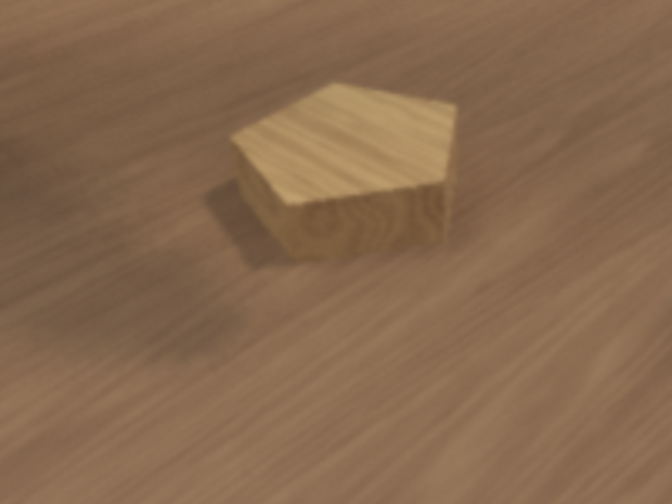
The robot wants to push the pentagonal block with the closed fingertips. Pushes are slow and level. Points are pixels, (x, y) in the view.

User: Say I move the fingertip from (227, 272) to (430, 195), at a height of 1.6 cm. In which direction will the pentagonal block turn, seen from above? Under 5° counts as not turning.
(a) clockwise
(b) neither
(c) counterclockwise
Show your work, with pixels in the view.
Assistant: In the view, it goes mostly right.
The center of mass is at (353, 167). Projected to the push's height, it's at (352, 155).
The push's line passes below the center of mass.
Pushing right, below the center of mass, turns it counterclockwise.
Answer: c
